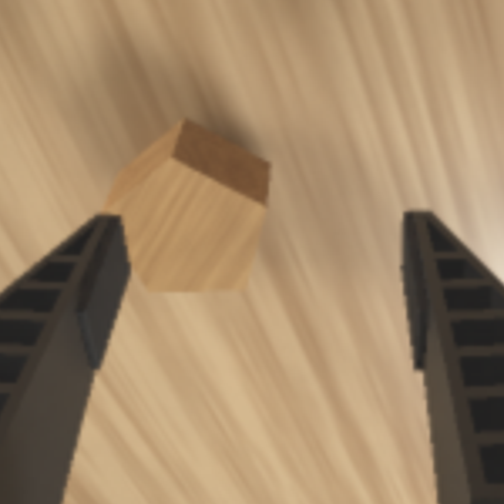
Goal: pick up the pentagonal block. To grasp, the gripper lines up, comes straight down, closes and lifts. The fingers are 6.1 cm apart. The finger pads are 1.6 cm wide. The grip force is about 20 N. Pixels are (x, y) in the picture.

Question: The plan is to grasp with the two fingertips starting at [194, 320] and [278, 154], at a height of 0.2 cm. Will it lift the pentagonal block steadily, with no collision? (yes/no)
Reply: yes
